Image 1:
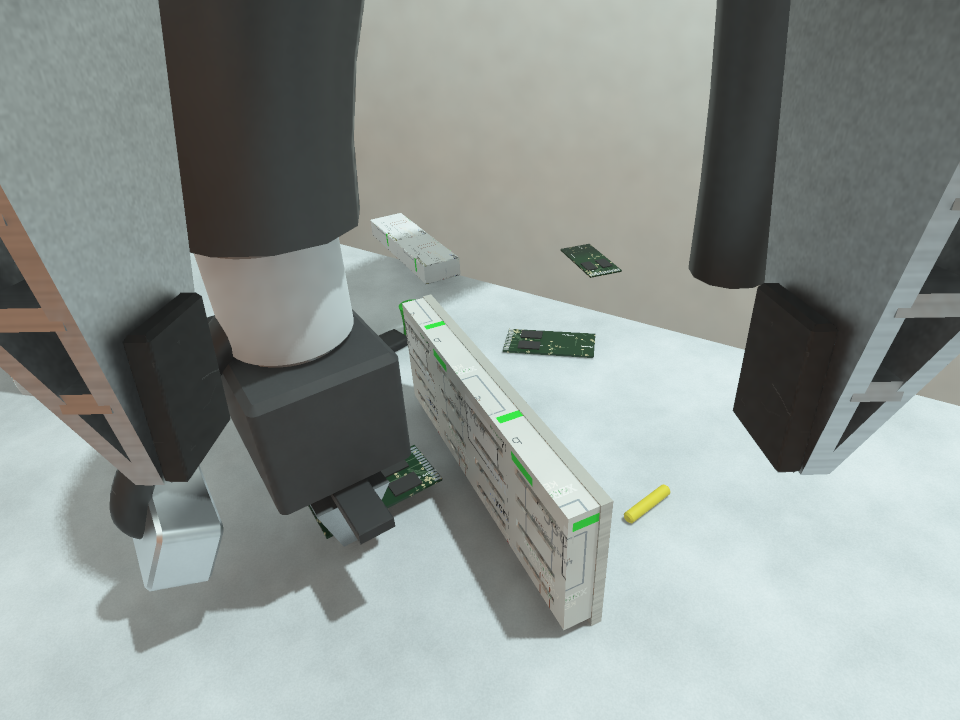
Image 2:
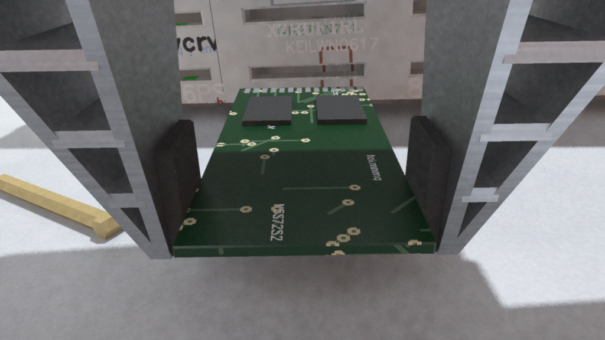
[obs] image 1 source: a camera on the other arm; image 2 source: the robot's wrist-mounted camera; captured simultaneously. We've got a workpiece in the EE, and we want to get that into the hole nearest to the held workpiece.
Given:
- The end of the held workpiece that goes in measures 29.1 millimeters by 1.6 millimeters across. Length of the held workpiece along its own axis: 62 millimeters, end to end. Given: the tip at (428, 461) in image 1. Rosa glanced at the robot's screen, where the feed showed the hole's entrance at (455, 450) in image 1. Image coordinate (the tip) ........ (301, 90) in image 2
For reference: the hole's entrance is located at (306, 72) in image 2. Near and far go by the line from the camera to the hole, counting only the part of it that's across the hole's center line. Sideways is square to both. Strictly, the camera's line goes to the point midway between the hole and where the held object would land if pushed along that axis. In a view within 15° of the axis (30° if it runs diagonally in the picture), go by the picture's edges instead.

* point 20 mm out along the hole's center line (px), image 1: (420, 462)
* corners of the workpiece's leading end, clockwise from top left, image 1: (414, 444), (442, 478), (442, 480), (414, 446)
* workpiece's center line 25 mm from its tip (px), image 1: (384, 483)
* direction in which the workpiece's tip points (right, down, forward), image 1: [0.83, -0.35, 0.43]
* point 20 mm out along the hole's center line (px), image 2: (294, 94)
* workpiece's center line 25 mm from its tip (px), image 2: (302, 129)
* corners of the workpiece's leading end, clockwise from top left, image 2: (239, 88), (363, 86), (363, 92), (240, 94)
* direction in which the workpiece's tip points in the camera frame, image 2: [-0.01, -0.45, 0.89]
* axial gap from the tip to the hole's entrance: 15.9 mm
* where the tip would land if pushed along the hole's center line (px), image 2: (310, 73)
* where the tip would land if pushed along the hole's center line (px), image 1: (456, 451)
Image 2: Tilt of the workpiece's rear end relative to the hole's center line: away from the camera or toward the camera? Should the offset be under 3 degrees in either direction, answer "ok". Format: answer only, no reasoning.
toward
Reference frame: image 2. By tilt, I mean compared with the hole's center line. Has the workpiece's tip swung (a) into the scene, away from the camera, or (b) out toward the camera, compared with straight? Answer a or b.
a
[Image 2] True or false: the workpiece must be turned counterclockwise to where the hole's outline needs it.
True
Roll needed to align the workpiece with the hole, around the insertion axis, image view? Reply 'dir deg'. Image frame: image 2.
ccw 3
